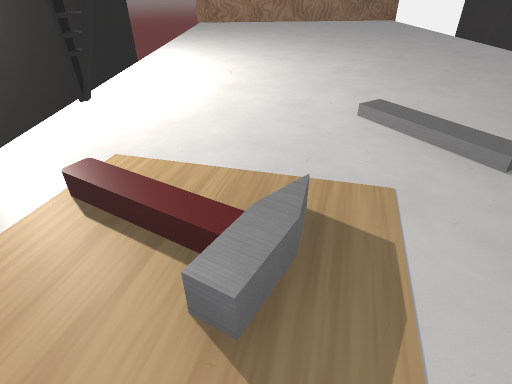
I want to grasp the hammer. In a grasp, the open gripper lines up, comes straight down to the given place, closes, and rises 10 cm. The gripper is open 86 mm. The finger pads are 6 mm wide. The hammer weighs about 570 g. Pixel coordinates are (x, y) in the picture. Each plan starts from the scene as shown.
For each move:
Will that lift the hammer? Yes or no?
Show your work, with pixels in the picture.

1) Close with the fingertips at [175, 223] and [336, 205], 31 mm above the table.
Way in: clear.
Between the pads: nothing. They close 3 mm short of it.
Answer: No

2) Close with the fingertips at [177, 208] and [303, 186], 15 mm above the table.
Way in: a finger hits the hammer at [175, 197].
Answer: No
